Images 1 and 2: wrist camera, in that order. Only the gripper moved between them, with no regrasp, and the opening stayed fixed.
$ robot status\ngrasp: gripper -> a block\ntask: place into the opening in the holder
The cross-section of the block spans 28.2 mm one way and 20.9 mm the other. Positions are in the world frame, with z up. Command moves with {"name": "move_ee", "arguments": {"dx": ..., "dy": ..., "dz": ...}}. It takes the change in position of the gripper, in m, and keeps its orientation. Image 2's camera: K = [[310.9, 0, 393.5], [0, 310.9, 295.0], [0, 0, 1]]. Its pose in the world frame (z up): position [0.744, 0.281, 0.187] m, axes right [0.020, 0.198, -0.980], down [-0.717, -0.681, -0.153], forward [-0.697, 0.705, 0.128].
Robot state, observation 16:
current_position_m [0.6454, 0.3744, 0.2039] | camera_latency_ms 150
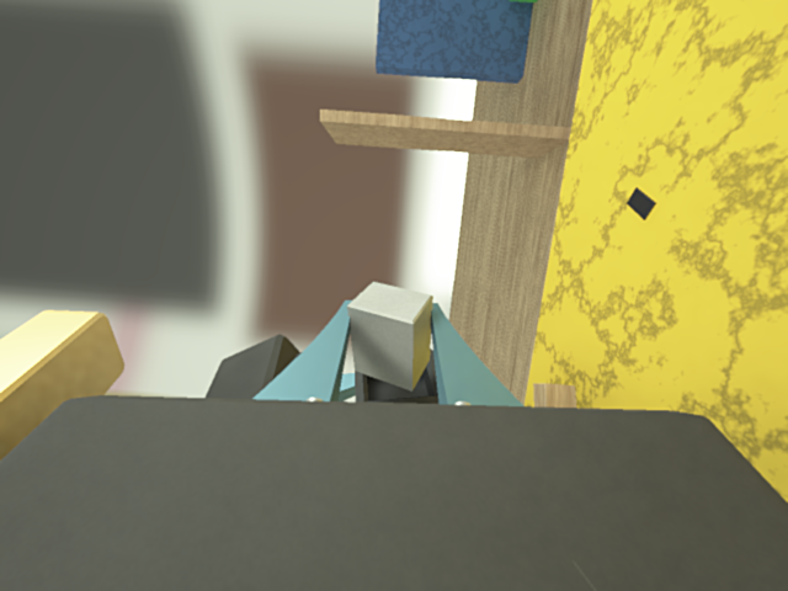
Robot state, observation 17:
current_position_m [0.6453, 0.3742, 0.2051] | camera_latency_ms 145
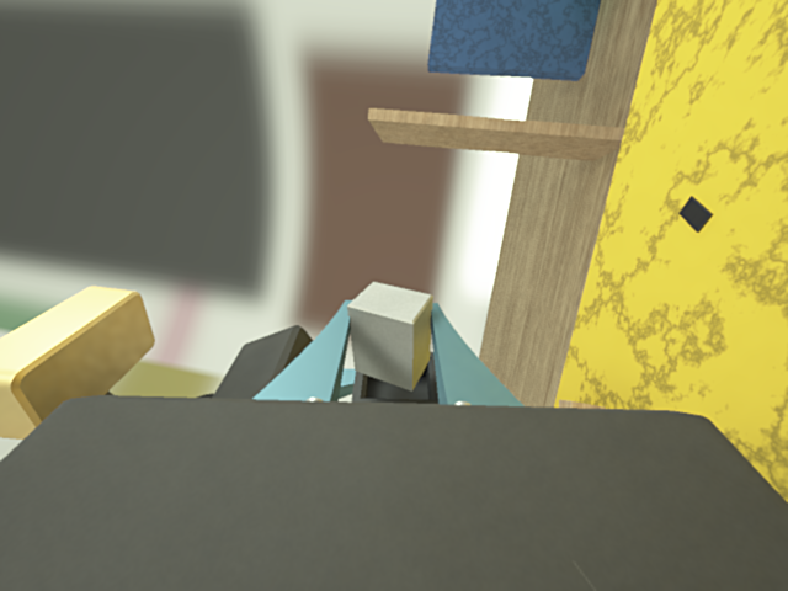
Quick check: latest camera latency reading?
145 ms
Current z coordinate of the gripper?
0.2051 m
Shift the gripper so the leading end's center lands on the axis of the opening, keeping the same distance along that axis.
{"name": "move_ee", "arguments": {"dx": -0.0001, "dy": 0.0008, "dz": -0.0029}}
